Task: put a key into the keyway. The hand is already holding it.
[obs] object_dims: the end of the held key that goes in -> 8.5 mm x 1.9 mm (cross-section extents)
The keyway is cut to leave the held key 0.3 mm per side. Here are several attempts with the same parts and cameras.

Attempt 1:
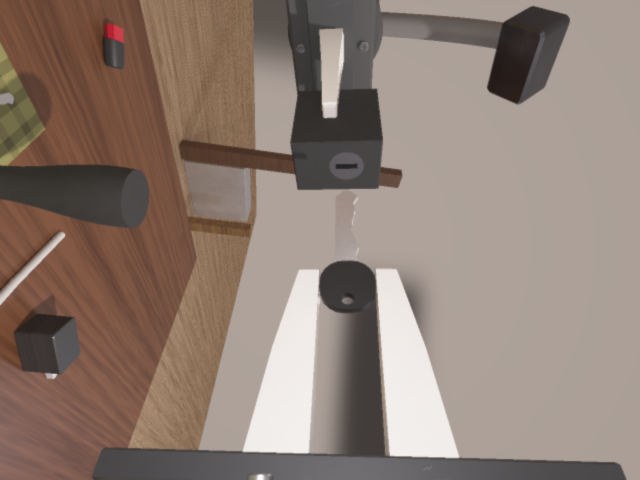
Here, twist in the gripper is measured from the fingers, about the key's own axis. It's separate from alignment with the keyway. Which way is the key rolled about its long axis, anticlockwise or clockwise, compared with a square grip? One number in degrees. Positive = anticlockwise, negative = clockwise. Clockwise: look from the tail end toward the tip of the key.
0
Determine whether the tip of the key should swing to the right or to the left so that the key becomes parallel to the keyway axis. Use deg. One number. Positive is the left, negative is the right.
0
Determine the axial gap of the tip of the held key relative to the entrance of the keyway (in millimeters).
16.1 mm

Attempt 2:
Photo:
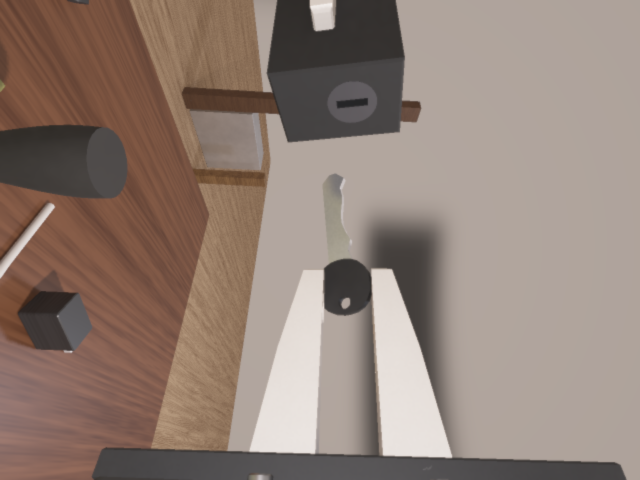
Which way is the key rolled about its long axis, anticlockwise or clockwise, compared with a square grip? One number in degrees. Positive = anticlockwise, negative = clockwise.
20
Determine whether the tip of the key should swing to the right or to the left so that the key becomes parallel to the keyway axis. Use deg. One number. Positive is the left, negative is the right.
-5
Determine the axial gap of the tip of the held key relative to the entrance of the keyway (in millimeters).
0.7 mm

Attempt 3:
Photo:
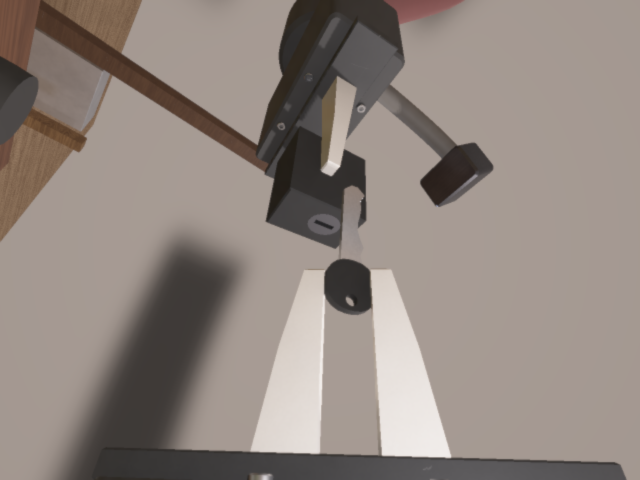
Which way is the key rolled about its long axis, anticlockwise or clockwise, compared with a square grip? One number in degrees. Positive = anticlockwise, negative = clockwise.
-26
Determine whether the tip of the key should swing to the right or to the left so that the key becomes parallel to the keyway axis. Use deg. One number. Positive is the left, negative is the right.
1
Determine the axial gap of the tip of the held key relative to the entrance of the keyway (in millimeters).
0.2 mm

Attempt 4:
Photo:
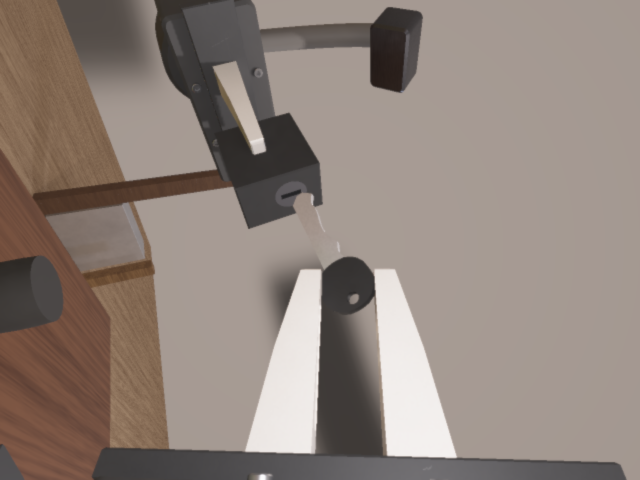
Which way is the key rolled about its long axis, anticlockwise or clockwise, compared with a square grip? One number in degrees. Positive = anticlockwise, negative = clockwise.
22
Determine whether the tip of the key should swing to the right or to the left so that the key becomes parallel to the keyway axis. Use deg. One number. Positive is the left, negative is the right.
0
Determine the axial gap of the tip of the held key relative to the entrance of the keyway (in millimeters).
14.6 mm

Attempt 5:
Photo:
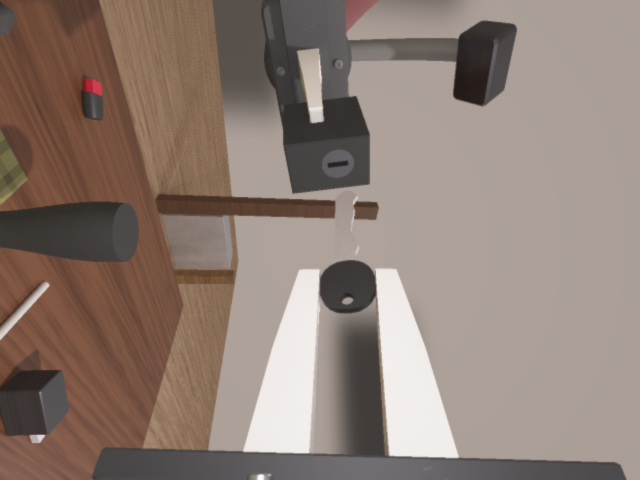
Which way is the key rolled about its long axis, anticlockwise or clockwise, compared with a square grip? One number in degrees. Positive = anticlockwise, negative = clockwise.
8
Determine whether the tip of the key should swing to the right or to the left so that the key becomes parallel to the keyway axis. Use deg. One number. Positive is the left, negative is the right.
8
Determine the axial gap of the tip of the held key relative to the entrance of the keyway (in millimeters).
23.9 mm

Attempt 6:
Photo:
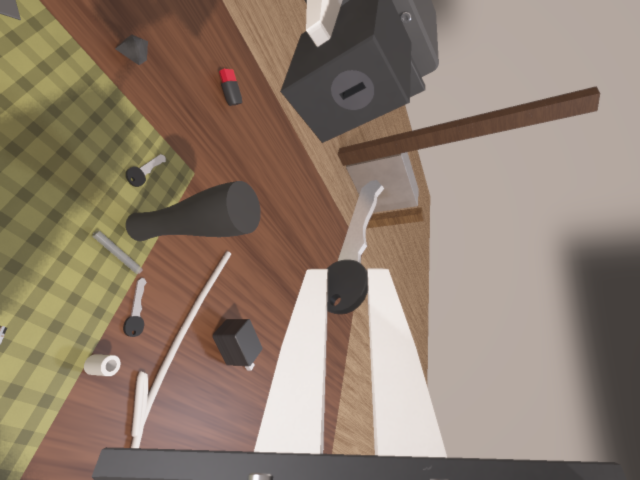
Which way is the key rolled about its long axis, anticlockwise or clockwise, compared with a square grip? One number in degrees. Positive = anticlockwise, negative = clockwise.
31
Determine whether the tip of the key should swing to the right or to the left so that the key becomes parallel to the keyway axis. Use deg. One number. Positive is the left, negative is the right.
9
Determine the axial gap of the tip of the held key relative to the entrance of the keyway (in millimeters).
15.0 mm

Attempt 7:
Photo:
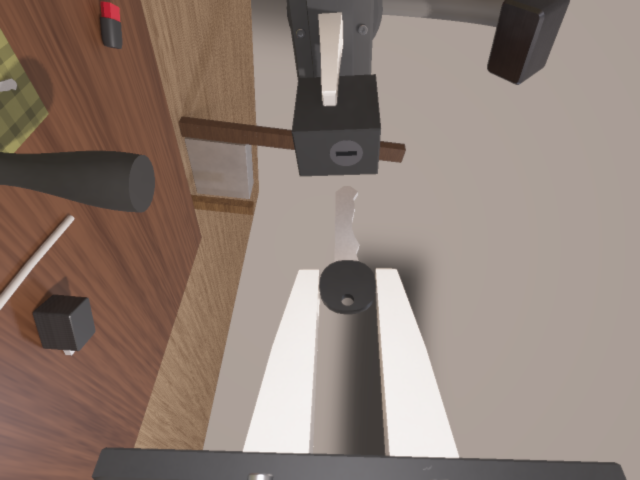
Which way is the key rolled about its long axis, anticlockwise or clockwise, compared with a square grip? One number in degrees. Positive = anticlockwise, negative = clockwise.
0
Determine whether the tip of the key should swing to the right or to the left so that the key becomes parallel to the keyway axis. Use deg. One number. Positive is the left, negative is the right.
0
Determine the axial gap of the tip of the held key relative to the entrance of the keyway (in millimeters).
24.7 mm
